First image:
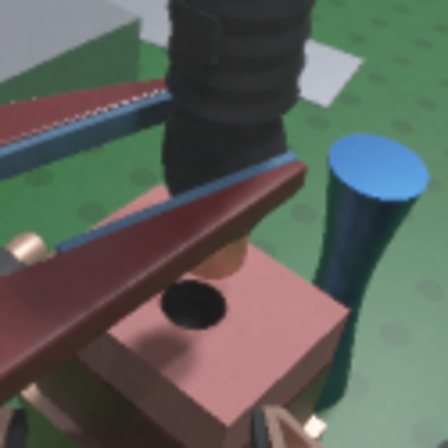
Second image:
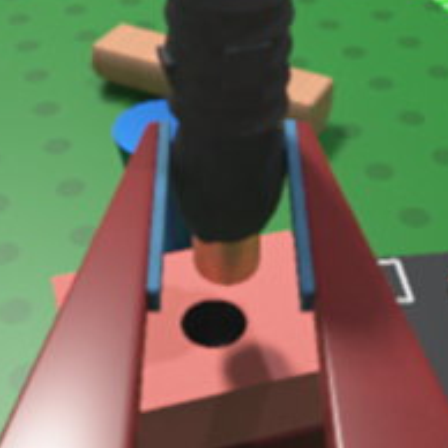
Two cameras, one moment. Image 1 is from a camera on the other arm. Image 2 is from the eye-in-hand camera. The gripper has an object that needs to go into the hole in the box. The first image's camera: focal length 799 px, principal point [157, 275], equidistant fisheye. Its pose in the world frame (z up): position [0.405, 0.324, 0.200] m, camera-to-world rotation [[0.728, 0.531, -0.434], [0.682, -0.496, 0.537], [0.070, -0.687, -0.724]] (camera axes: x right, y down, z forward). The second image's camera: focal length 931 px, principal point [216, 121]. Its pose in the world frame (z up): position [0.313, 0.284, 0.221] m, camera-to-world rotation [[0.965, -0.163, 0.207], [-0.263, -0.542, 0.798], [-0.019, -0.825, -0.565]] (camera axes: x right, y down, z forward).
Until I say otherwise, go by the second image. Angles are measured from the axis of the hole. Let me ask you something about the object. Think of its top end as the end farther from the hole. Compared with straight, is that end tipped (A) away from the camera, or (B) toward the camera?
B

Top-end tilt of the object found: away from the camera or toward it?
The top end is tilted 3° toward the camera.

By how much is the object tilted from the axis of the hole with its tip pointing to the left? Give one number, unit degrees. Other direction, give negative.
1

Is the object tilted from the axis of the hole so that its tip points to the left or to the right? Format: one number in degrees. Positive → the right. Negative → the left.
-1

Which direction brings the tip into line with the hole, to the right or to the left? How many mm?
2.7 mm left

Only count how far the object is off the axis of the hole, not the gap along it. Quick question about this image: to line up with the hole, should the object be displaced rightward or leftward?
It should be displaced leftward.
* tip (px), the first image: [210, 254]
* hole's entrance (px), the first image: [193, 304]
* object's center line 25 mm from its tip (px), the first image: [224, 149]
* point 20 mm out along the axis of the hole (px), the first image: [204, 231]
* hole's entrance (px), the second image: [214, 322]
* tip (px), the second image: [226, 262]
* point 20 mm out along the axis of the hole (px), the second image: [211, 248]
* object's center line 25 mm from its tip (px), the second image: [227, 160]
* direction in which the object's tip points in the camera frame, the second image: [0.00, 0.80, 0.60]
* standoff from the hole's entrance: 16.4 mm
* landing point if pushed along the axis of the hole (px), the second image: [227, 322]
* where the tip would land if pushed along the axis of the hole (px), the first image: [201, 313]

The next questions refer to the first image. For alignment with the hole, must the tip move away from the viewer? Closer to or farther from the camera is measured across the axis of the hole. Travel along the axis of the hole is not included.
yes

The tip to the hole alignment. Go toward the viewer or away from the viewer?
away
